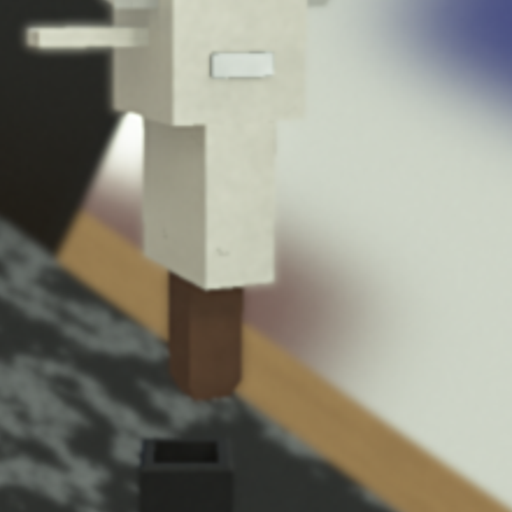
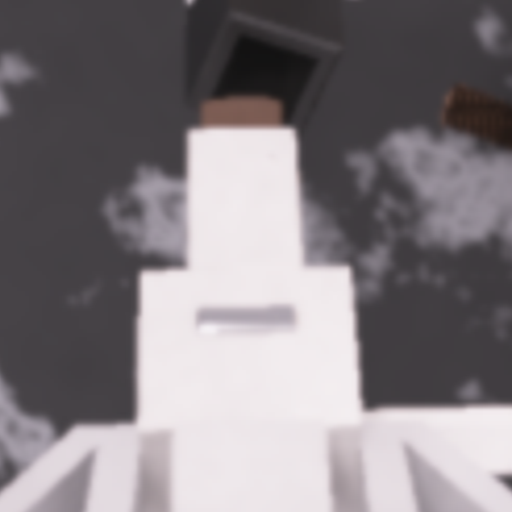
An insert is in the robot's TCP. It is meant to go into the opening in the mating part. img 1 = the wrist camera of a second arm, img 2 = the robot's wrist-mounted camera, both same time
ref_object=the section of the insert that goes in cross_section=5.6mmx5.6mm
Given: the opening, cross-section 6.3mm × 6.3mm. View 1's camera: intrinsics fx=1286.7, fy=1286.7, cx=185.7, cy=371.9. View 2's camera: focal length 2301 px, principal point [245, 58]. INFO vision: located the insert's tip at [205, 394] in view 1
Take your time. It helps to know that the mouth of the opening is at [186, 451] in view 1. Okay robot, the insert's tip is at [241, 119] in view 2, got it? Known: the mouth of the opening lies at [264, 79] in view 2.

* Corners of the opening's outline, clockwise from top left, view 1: [154, 440], [217, 440], [218, 462], [153, 462]
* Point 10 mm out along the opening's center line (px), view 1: [186, 354]
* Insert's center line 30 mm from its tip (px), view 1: [205, 81]
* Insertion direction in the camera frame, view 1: [0.00, 0.96, 0.29]
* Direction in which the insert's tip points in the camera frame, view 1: [0.00, 0.96, 0.29]
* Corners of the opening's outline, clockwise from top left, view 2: [240, 33], [320, 59], [288, 124], [209, 99]
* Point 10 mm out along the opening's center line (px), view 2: [267, 158]
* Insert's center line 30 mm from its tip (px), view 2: [248, 400]
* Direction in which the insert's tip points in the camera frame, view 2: [-0.02, -0.55, 0.84]
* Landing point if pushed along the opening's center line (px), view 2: [240, 74]
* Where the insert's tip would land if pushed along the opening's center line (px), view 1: [204, 450]
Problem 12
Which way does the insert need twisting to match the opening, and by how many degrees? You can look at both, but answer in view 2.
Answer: Clockwise, 22.2°
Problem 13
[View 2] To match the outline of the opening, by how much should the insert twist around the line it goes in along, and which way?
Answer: Clockwise, 22.2°.
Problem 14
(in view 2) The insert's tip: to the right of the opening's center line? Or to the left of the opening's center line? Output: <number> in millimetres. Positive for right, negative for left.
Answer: -1.8
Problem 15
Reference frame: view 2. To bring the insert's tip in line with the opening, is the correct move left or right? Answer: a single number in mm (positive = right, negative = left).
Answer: 1.8
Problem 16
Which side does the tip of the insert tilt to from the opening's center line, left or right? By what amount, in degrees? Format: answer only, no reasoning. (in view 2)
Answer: Left, 0.2°
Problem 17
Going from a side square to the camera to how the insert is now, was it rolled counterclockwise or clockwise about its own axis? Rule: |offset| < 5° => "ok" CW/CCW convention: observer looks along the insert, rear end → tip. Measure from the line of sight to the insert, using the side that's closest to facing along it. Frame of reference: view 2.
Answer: ok
